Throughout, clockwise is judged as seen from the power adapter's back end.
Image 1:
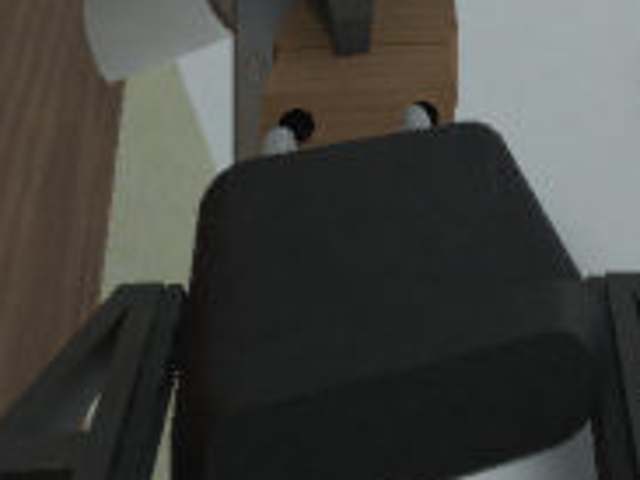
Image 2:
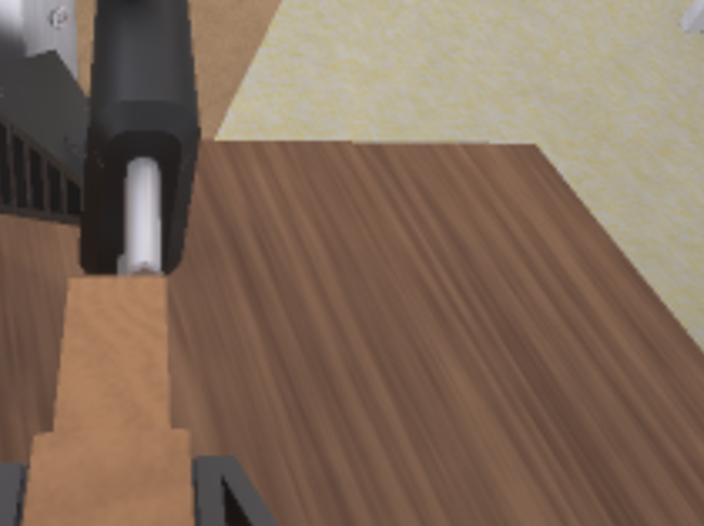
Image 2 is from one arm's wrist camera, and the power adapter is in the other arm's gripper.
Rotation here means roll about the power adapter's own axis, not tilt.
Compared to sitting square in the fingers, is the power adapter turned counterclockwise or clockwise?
Counterclockwise
